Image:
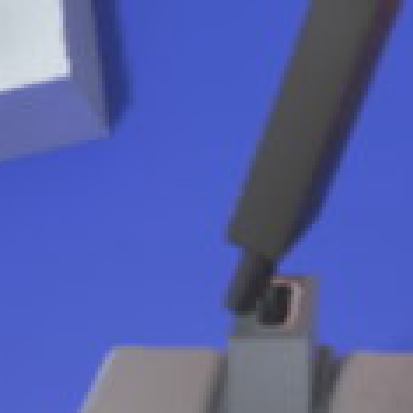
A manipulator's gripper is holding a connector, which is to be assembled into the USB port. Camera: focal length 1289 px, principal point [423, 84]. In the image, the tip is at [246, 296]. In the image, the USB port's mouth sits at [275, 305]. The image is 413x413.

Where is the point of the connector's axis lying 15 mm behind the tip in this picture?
[301, 151]

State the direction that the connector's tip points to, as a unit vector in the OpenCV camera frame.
[-0.36, 0.89, 0.28]

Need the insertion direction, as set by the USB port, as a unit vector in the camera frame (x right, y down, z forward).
[-0.03, 0.95, 0.30]

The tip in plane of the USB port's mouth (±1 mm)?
Yes

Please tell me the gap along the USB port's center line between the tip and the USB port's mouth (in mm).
1

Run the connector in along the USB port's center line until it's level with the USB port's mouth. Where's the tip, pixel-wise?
[246, 304]

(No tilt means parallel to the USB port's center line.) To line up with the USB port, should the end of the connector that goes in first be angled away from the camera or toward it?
toward

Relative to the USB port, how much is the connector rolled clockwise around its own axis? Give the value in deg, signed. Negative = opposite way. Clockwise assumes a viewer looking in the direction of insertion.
+12.9

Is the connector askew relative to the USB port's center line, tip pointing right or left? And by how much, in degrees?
19.1° left

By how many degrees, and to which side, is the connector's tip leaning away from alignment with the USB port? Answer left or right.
19.1 degrees, left
